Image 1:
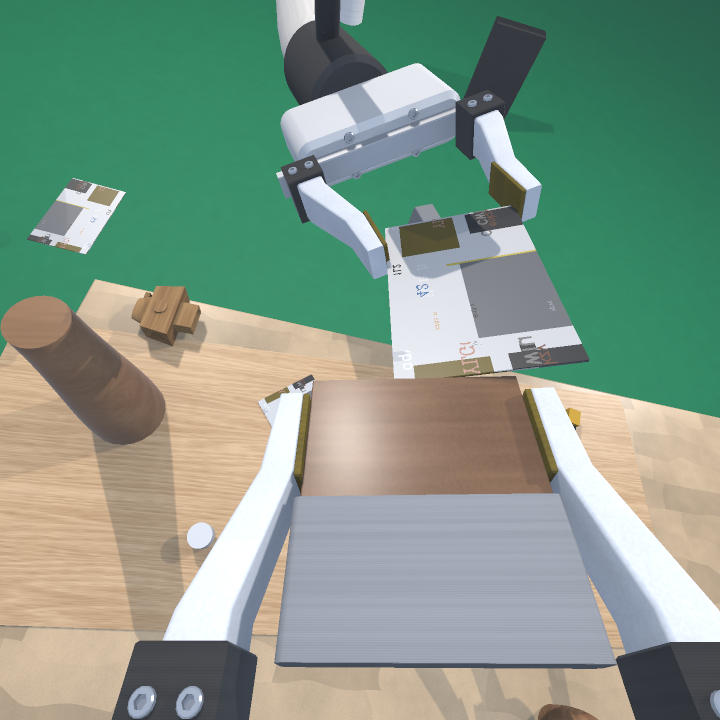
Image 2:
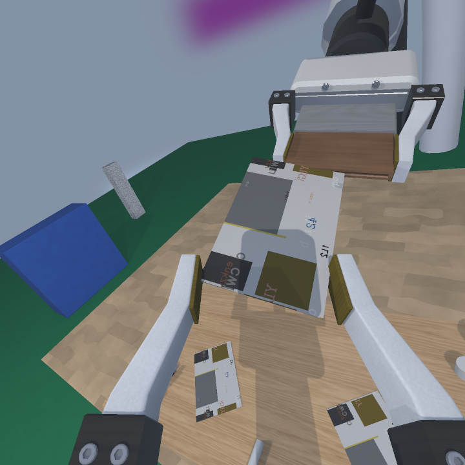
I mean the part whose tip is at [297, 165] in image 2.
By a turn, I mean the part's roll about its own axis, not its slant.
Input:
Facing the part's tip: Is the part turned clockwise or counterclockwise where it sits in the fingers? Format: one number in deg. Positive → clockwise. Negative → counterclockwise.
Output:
1

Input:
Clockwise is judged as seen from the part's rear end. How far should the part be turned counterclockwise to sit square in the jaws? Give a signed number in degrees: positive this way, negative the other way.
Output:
-1
